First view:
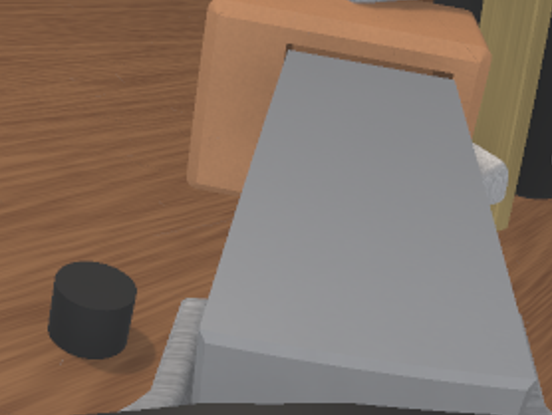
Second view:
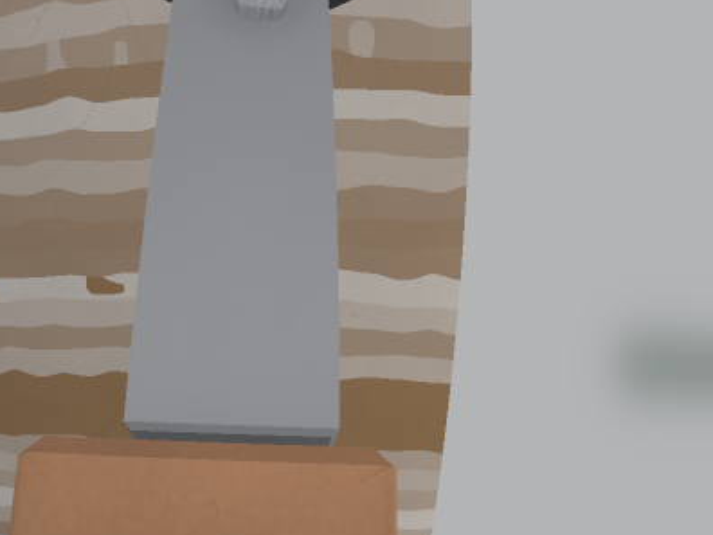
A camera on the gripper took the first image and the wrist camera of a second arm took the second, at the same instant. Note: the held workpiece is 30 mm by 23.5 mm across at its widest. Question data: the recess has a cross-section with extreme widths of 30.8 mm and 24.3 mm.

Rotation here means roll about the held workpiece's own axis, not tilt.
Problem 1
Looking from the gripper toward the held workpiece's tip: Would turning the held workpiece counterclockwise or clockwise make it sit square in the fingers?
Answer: counterclockwise
